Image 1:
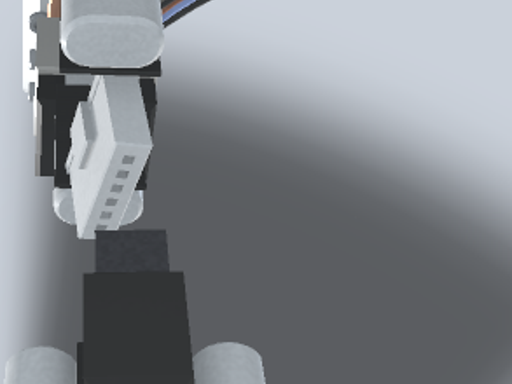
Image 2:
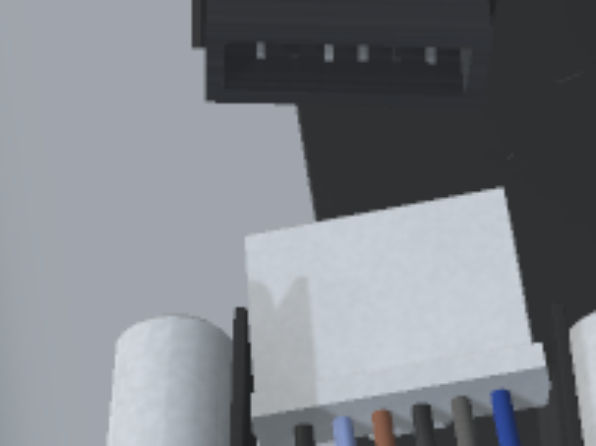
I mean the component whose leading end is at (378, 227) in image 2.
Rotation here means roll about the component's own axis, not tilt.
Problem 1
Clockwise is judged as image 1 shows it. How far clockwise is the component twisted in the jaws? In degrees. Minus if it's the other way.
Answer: +10.8
